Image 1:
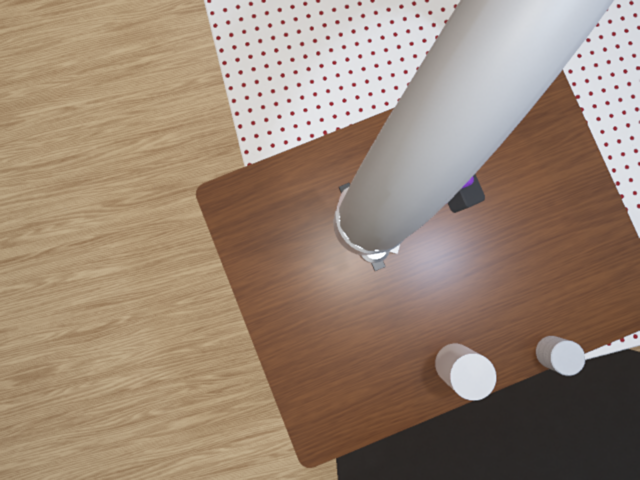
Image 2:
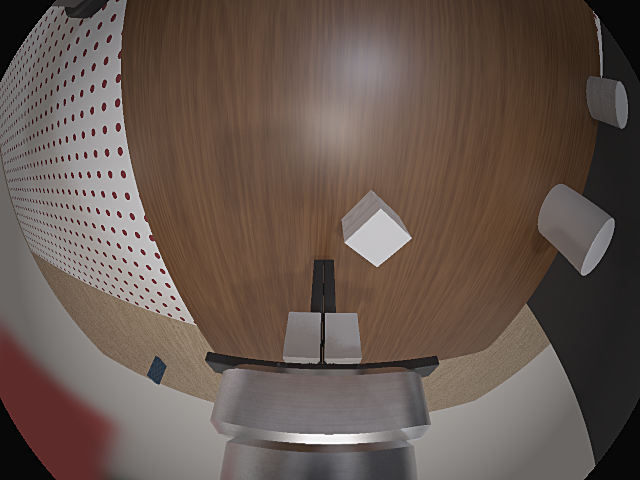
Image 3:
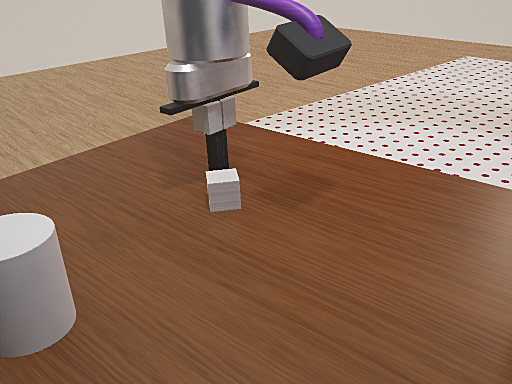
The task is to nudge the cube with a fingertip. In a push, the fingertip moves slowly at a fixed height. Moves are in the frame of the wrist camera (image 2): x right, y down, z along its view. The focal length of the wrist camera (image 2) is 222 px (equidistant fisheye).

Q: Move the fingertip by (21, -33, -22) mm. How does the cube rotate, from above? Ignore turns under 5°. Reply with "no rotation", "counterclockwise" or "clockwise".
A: clockwise
